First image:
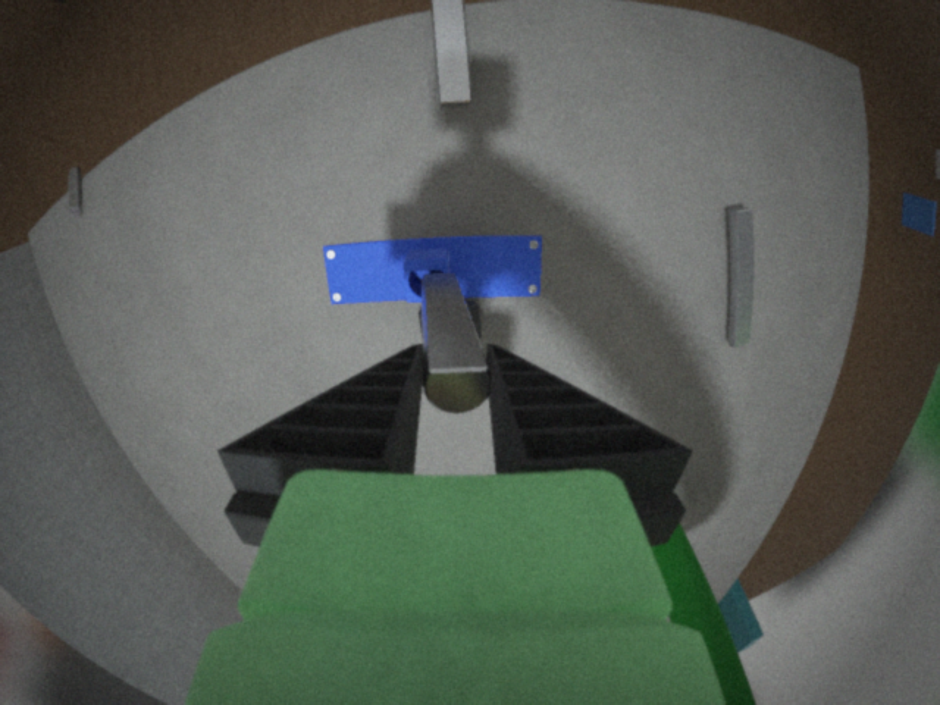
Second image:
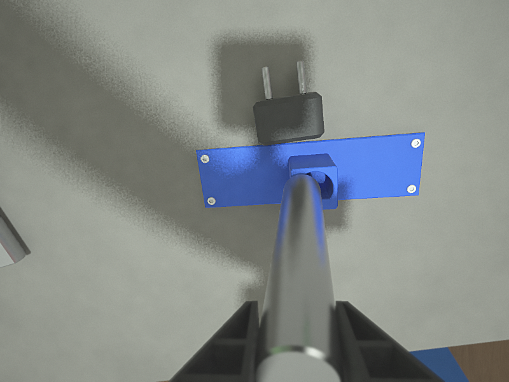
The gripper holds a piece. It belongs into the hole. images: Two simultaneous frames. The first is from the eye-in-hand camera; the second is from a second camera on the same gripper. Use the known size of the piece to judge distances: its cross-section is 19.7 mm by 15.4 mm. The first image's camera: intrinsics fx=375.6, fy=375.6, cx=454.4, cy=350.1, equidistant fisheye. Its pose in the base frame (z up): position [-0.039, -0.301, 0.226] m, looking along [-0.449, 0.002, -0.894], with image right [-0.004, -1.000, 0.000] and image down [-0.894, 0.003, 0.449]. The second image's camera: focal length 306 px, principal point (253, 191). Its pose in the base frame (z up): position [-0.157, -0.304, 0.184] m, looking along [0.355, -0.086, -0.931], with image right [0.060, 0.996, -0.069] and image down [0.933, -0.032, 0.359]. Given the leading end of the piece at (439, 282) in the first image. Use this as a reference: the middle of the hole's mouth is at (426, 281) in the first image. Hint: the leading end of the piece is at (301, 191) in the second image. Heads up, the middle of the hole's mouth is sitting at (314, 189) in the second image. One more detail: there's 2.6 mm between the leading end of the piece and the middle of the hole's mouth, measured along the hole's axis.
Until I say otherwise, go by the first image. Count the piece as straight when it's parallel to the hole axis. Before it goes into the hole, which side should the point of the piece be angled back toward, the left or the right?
It should be angled back toward the right.

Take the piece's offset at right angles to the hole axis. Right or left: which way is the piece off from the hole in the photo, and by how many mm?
Right, 7.1 mm

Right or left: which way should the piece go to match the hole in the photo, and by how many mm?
Left, 7.1 mm

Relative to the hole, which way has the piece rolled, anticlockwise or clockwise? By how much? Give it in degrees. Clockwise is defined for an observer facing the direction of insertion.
Clockwise, 2°

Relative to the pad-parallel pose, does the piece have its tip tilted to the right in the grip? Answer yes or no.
No

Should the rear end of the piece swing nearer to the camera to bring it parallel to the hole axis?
No

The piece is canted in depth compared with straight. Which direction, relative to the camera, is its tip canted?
Away from the camera
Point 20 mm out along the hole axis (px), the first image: (423, 292)
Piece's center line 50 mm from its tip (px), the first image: (445, 314)
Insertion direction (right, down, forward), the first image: [0.00, -0.45, 0.89]
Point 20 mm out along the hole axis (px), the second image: (319, 204)
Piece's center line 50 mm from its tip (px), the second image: (300, 239)
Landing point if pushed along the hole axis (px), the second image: (301, 189)
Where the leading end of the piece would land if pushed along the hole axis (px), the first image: (439, 281)
